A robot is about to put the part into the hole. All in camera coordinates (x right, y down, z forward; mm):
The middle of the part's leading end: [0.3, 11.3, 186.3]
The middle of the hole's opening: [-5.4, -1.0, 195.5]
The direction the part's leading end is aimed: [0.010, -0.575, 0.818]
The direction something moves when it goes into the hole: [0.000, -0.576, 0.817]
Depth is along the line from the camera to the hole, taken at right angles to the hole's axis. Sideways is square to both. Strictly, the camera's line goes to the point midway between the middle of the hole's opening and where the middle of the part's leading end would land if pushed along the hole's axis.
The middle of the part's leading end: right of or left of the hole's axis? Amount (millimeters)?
5.8 mm right
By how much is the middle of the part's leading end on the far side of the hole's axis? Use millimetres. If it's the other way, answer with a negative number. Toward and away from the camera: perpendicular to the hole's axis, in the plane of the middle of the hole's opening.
4.6
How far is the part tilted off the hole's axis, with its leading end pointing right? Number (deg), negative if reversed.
1
